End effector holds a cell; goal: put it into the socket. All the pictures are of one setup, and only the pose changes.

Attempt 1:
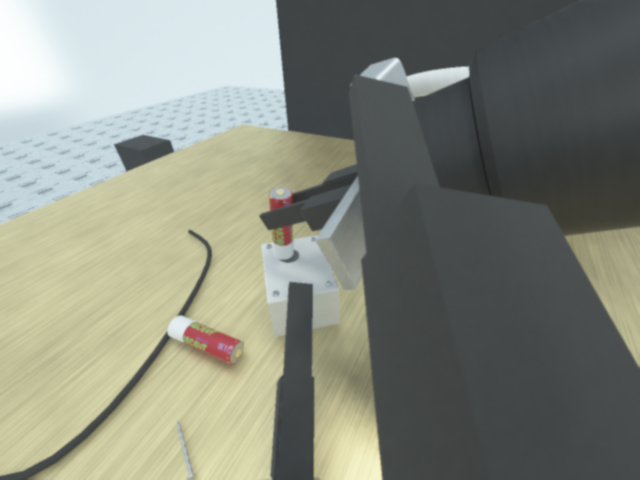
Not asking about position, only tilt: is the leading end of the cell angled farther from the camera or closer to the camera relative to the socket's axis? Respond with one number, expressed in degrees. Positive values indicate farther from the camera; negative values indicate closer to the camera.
4.5
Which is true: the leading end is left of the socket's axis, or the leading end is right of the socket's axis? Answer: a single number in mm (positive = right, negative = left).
-4
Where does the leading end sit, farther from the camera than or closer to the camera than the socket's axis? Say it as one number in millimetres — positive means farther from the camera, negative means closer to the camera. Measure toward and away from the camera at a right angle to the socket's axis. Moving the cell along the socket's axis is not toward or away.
3

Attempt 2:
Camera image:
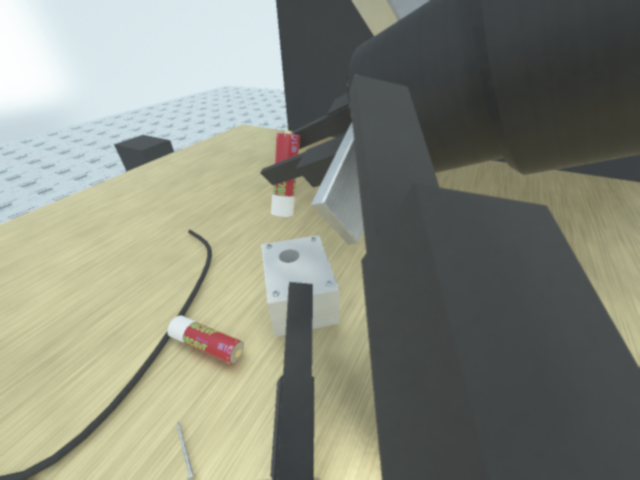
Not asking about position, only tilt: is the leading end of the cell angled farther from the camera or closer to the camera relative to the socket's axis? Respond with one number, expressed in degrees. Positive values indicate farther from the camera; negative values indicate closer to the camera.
-18.8
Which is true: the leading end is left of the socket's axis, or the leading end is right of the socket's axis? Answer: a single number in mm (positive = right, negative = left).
-1
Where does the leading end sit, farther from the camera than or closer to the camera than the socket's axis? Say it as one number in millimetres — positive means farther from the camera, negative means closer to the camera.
5

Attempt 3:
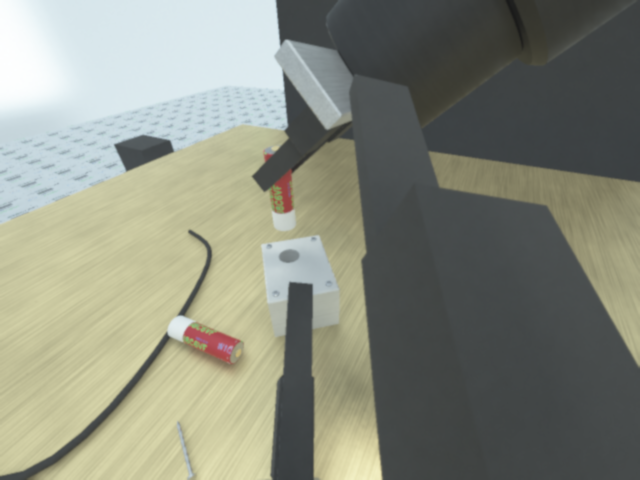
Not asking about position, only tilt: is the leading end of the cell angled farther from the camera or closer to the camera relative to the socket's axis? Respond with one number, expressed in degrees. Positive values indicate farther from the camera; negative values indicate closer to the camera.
-0.2
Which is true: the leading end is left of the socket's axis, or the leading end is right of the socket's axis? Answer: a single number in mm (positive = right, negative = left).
0
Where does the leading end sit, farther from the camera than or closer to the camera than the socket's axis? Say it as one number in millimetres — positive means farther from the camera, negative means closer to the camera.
0

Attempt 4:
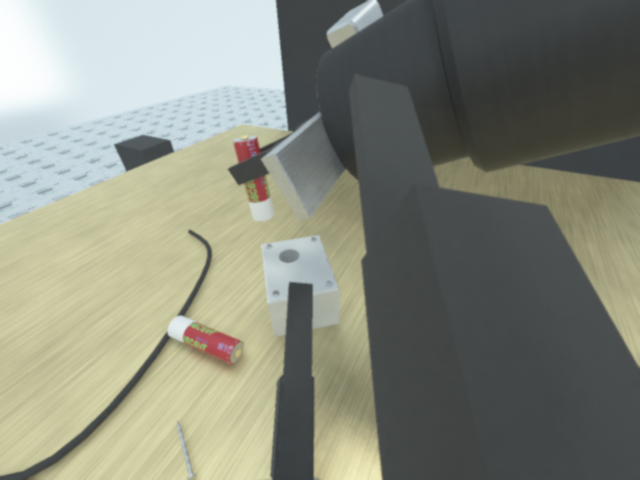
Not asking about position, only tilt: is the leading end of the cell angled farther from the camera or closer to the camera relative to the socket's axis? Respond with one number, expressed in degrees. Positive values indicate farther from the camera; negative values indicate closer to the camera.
-7.7
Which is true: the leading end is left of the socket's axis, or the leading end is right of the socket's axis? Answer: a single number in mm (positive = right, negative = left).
-13
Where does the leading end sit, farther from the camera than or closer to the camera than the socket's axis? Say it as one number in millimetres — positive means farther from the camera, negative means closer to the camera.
9

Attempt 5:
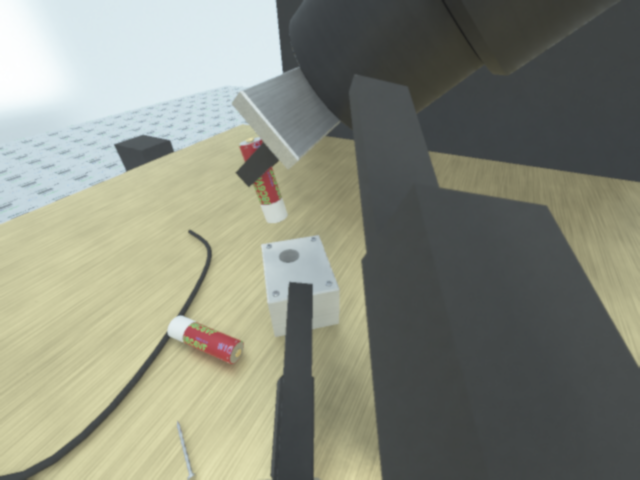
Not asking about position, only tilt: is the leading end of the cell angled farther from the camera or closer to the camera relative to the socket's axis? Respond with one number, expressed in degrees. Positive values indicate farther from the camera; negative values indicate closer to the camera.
-7.8
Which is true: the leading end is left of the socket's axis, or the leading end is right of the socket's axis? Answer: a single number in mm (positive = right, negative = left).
-5
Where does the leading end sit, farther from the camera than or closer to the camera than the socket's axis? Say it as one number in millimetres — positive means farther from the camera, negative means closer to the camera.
4
